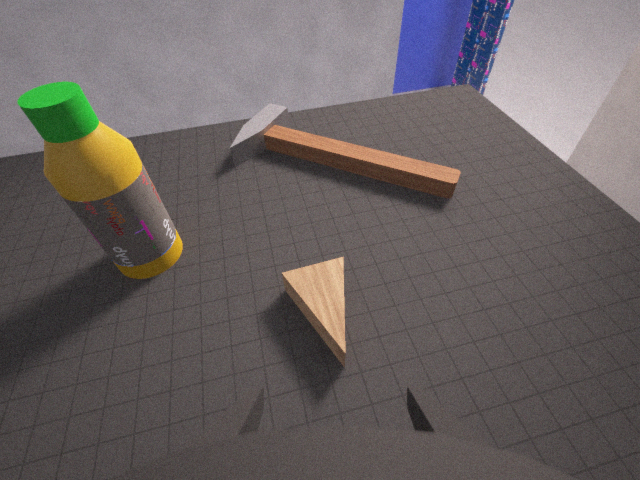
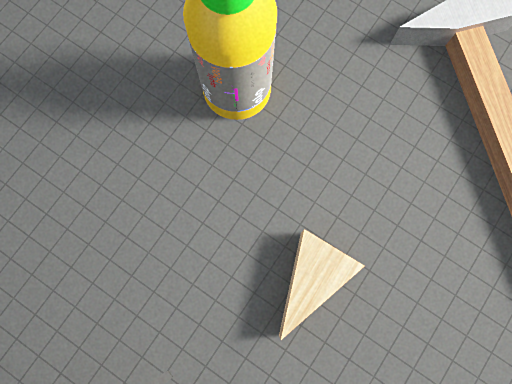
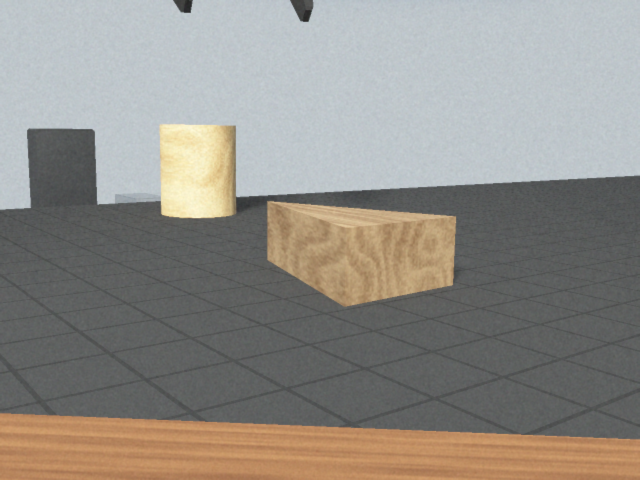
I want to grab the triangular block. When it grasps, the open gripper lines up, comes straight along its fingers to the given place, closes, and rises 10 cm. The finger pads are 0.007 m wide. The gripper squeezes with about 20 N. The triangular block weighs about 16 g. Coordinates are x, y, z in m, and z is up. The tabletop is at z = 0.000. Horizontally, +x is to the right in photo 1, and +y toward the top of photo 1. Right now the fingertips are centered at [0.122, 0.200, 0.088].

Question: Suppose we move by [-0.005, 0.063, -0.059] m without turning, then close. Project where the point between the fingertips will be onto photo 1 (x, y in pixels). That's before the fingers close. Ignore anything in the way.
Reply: [322, 312]

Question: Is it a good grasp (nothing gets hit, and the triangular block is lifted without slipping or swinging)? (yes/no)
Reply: no

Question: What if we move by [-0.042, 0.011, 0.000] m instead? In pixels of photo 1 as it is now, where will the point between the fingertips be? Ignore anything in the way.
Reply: [208, 364]

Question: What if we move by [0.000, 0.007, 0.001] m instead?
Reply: [334, 373]

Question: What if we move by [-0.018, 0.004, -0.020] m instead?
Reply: [283, 402]

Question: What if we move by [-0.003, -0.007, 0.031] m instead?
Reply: [324, 385]
